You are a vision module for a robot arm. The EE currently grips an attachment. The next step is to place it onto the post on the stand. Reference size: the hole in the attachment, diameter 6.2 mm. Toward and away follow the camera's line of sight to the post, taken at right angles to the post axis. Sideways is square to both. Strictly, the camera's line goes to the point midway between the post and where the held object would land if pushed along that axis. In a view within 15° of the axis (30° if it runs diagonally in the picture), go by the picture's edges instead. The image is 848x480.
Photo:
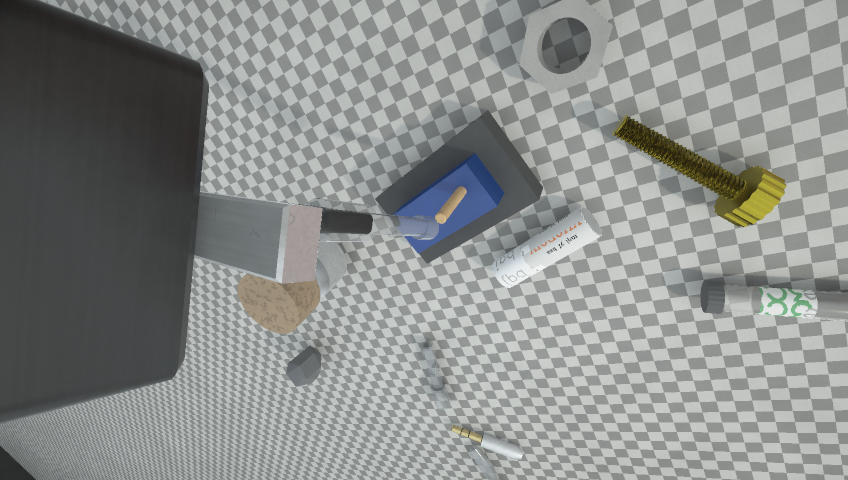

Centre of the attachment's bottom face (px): [429, 228]
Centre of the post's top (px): [440, 218]
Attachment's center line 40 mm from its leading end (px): [375, 224]
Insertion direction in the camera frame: [0.36, -0.46, 0.81]
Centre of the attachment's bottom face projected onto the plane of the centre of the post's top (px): [437, 217]

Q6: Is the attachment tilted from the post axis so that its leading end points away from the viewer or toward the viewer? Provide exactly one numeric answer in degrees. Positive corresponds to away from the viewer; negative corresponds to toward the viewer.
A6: 15

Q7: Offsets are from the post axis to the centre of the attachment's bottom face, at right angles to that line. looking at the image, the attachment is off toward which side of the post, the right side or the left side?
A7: the left side

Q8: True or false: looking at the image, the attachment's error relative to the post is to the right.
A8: False
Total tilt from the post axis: 29°
